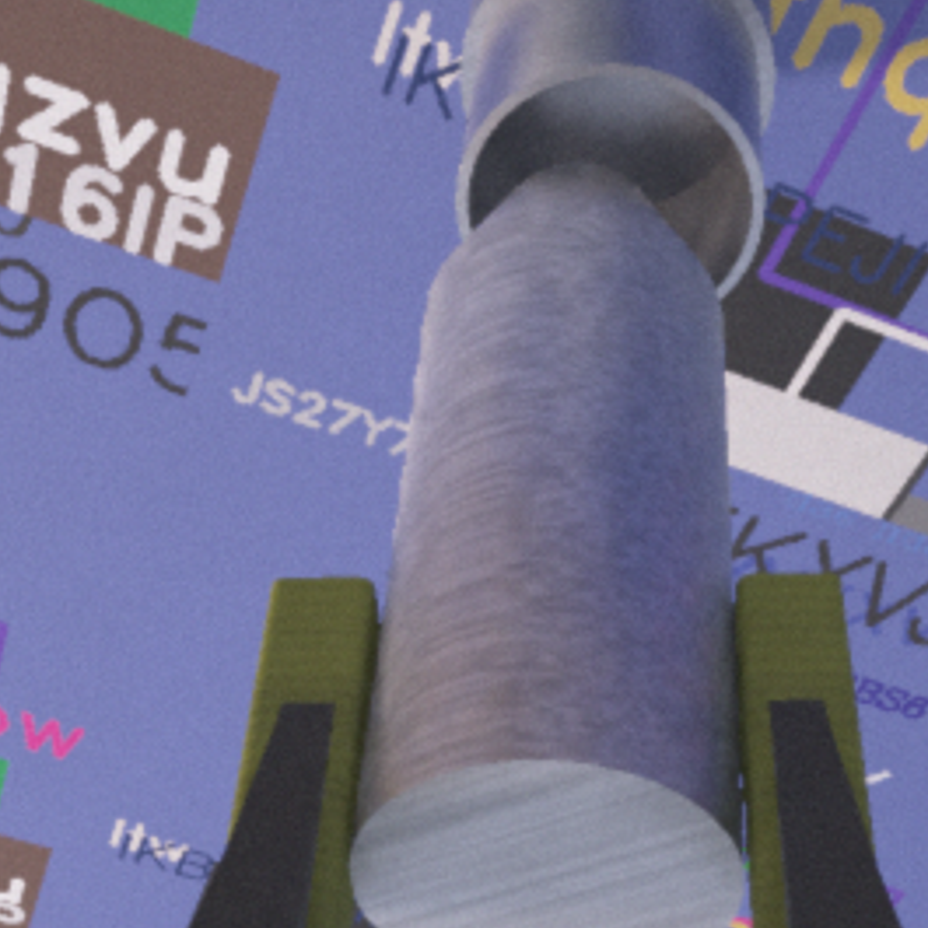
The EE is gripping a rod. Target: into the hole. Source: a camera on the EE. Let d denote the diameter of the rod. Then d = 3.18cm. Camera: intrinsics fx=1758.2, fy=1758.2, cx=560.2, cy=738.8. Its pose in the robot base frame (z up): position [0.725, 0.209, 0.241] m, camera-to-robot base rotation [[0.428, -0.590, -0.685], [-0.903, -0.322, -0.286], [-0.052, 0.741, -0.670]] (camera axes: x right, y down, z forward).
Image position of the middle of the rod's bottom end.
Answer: (578, 229)

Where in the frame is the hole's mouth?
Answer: (609, 211)

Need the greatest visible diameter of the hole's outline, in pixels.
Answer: 284 px

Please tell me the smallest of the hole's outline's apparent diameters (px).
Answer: 253 px

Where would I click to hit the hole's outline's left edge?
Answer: (467, 200)

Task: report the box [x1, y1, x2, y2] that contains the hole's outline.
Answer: [468, 76, 752, 330]

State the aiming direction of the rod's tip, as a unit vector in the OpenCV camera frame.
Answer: [0.04, -0.77, 0.64]

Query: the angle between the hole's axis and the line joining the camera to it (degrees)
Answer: 31°

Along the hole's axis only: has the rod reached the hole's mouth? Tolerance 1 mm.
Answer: Yes

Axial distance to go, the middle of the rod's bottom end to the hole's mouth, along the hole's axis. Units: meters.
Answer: 0.0005 m

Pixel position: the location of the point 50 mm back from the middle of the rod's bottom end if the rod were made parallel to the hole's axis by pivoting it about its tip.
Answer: (554, 519)

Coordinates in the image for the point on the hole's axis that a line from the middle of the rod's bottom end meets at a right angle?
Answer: (609, 213)

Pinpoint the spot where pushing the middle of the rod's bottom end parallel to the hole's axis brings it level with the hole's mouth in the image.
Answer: (578, 226)

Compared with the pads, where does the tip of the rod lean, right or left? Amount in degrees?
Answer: Right, 1°

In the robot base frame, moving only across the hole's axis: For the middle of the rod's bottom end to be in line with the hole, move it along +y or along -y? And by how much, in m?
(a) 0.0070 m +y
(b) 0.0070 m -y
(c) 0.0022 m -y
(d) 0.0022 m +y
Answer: c

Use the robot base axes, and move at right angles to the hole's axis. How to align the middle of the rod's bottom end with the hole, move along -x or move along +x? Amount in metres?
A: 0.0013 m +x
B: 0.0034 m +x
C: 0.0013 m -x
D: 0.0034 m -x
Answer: B

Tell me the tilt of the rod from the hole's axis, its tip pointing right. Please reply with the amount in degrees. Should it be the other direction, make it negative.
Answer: -1

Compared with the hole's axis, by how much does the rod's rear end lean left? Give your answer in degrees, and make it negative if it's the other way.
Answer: -1

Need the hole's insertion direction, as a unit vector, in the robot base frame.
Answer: [0.00, 0.00, -1.00]

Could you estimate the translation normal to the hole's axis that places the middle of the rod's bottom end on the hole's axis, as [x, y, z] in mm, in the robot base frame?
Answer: [3.4, -2.2, 0.0]

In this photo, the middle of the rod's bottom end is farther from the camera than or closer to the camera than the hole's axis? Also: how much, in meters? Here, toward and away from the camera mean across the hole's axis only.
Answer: Farther, 0.0023 m

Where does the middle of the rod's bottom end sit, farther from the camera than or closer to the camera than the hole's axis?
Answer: Farther

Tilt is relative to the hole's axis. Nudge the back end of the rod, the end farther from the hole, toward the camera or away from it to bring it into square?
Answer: Toward the camera
